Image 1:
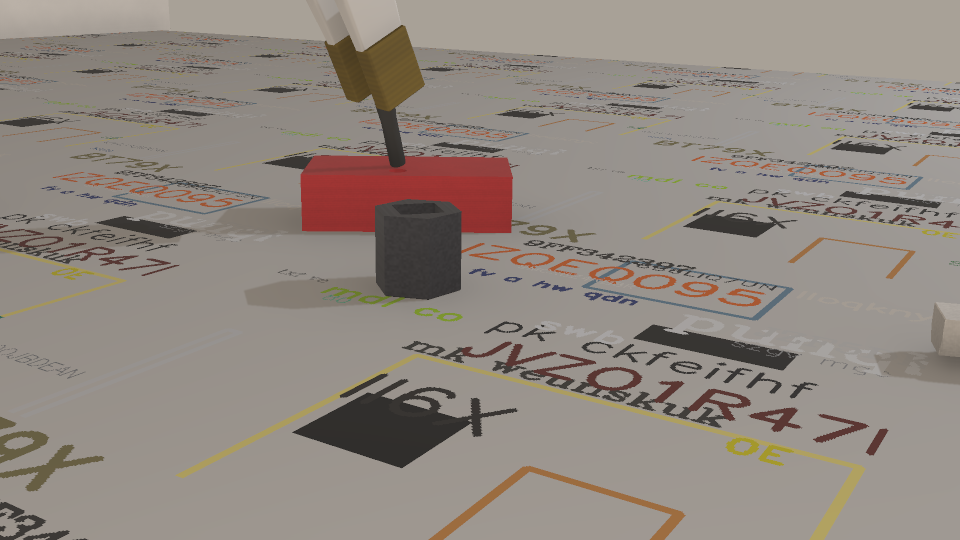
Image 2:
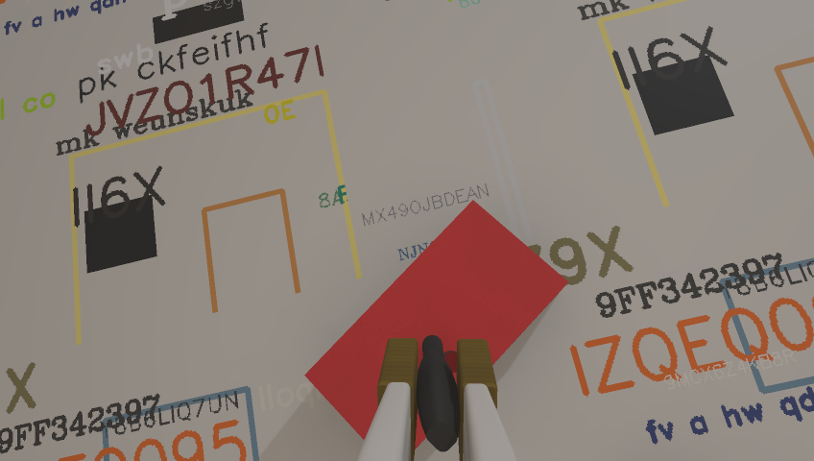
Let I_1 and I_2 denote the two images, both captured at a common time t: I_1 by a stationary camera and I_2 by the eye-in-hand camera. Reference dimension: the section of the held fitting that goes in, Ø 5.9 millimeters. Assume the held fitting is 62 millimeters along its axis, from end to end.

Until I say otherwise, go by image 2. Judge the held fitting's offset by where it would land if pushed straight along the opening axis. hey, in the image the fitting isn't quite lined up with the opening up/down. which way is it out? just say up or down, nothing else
up
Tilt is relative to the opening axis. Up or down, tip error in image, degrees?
Up 19.1°
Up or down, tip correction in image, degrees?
Down 19.1°
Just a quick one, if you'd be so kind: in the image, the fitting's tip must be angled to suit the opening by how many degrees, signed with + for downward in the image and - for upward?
+19.1°
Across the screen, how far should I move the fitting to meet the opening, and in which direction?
5.5 mm to the right
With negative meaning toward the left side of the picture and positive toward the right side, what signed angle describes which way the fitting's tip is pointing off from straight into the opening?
-6.1°
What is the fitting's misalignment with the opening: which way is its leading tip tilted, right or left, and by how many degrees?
Left, 6.1 degrees
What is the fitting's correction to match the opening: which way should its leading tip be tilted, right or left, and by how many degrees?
Right, 6.1 degrees
